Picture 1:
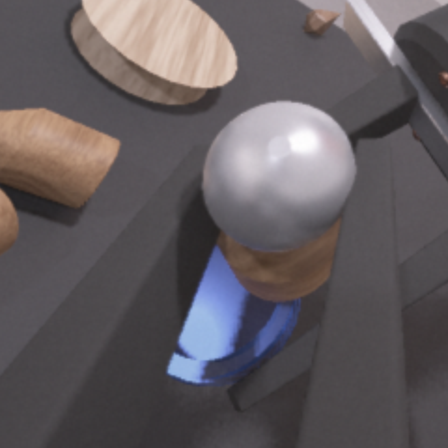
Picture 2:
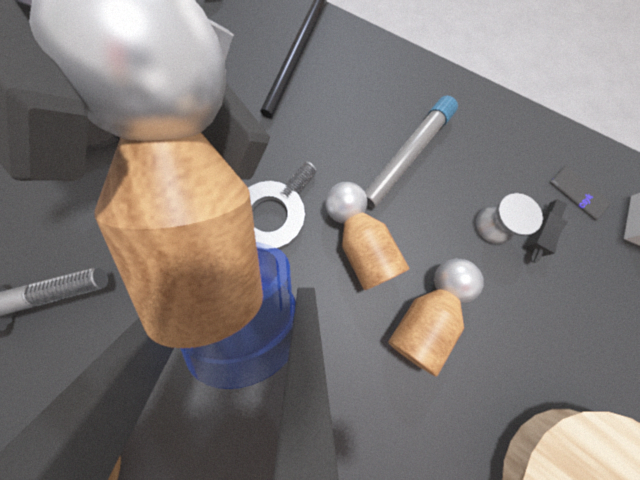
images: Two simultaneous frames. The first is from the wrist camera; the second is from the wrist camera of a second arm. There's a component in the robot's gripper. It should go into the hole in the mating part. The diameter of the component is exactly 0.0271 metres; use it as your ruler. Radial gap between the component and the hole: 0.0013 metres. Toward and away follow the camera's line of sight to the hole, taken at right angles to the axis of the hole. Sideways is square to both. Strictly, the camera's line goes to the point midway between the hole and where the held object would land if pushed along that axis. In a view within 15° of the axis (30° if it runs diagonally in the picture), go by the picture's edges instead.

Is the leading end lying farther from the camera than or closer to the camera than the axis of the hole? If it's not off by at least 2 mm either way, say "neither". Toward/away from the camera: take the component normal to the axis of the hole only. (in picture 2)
Closer

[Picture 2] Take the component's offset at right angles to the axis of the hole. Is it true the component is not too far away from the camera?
Yes

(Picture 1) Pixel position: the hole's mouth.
[216, 287]

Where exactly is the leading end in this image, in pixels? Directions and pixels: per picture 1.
[287, 241]

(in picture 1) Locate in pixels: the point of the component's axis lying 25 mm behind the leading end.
[285, 214]

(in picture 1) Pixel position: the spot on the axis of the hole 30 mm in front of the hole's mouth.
[197, 262]

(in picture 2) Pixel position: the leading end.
[207, 303]

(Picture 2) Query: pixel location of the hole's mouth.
[230, 270]

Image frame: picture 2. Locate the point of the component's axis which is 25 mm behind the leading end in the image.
[182, 209]

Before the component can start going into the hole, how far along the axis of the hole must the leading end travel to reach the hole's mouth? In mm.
3.4 mm

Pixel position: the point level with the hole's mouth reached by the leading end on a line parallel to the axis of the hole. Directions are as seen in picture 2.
[210, 313]

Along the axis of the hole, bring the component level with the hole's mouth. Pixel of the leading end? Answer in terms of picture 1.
[287, 244]

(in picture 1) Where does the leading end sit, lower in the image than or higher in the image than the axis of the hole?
Higher

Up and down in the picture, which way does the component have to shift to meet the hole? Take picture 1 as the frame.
Down
